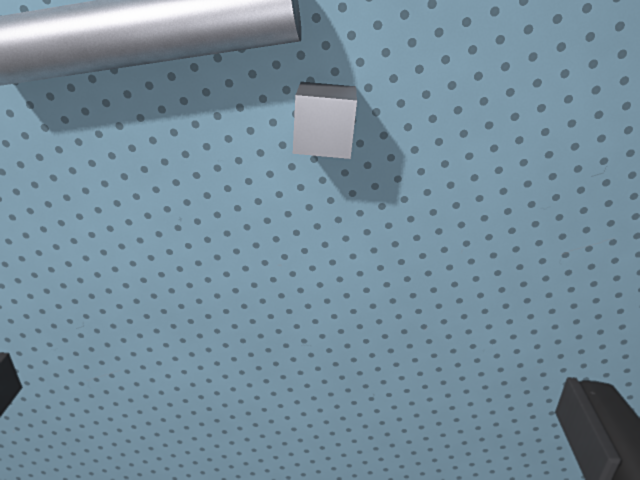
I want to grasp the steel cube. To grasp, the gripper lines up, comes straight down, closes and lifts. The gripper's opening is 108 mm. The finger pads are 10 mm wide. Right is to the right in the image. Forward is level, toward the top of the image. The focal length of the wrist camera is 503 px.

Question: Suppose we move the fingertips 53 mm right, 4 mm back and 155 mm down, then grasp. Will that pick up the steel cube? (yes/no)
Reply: no

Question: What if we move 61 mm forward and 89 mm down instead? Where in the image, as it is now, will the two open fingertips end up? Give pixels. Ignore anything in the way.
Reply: (127, 0) and (497, 7)

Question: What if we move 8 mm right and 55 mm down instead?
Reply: (148, 236) and (517, 248)
